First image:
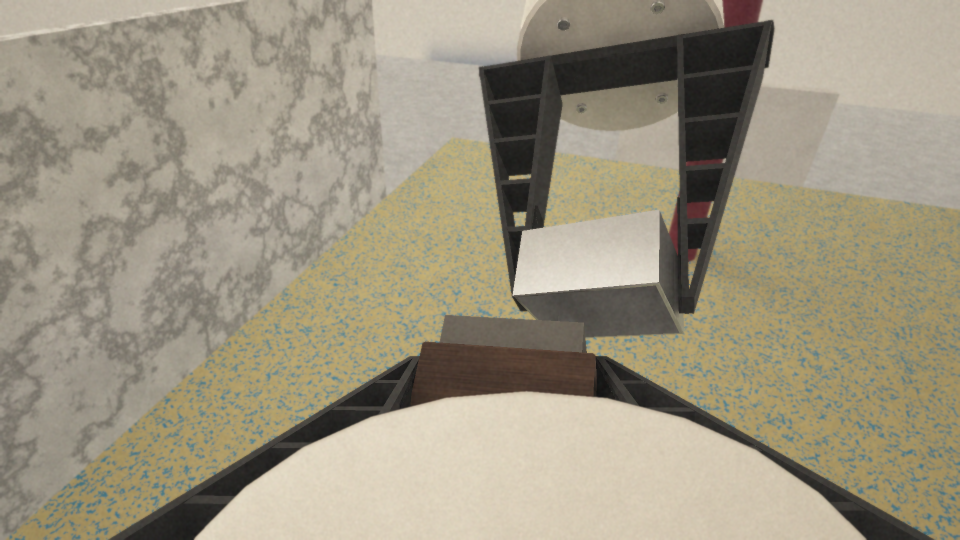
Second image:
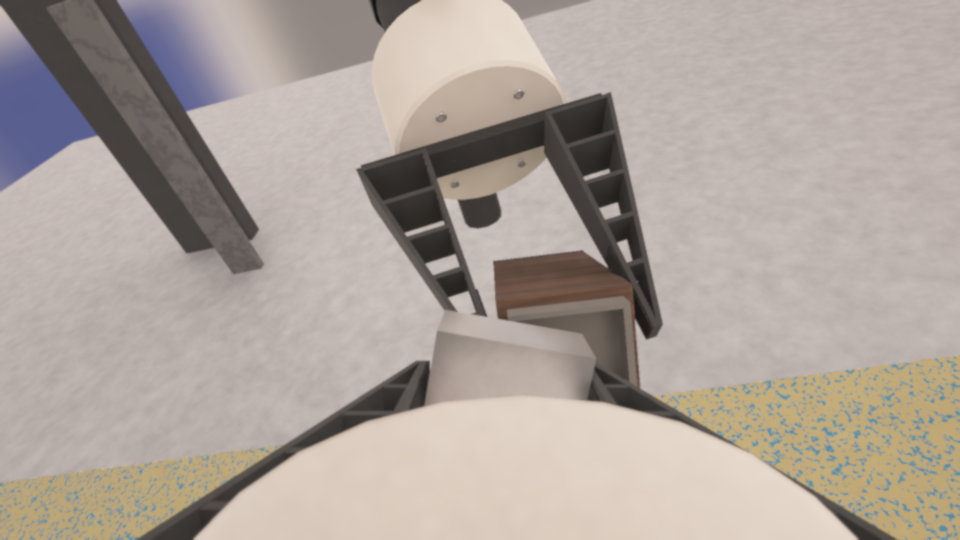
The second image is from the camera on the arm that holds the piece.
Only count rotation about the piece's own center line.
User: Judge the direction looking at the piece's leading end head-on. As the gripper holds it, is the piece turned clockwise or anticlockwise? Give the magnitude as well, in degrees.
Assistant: 10° anticlockwise
